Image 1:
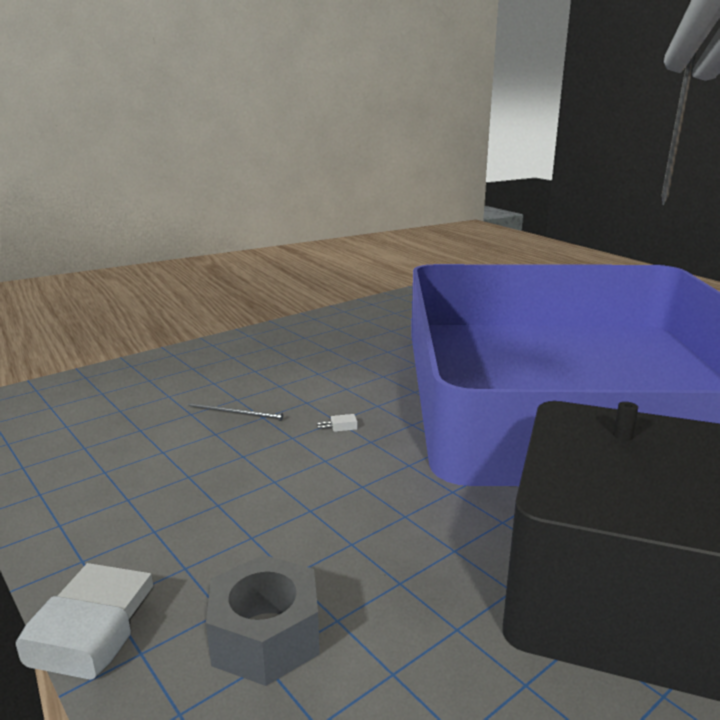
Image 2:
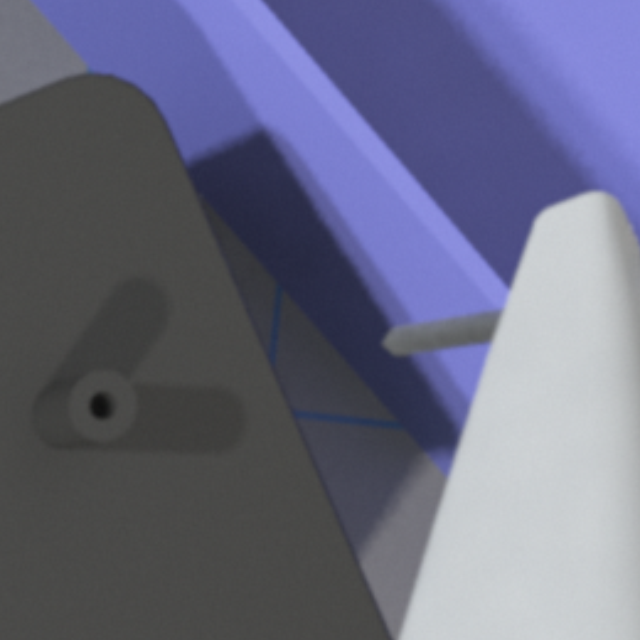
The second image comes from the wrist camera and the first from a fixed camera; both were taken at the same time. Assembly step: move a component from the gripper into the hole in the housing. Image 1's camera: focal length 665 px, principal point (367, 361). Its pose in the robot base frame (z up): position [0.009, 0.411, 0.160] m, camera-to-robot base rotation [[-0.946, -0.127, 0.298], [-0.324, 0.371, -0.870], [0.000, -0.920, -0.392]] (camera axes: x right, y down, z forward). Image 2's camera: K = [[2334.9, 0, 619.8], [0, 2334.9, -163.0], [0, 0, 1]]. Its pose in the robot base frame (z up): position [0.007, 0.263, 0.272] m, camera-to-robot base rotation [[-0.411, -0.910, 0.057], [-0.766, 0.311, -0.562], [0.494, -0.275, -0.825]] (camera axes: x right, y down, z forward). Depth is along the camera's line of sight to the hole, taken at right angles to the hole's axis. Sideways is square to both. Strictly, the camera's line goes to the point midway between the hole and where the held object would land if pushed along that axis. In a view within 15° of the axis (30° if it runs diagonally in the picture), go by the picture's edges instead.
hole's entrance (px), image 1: (628, 405)
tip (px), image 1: (663, 205)
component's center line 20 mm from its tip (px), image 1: (676, 133)
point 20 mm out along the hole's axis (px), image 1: (638, 349)
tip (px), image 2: (384, 343)
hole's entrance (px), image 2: (103, 405)
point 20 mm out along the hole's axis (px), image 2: (177, 387)
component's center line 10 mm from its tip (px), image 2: (440, 334)
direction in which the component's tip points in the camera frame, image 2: [-0.44, 0.24, 0.86]
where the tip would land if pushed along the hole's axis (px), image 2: (83, 414)
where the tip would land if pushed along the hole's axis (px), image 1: (628, 408)

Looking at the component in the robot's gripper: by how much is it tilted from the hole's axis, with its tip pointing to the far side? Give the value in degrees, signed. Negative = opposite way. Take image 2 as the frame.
+4

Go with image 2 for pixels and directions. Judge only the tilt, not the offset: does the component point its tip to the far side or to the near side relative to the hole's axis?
far side

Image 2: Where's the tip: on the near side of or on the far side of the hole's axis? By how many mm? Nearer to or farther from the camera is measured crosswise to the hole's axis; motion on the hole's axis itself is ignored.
near side, 2 mm

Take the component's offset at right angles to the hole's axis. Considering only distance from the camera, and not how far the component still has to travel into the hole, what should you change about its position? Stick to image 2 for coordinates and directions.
Move it farther from the camera

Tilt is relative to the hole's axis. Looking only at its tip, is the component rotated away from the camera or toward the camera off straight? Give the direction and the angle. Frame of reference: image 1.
Away from the camera, 4°
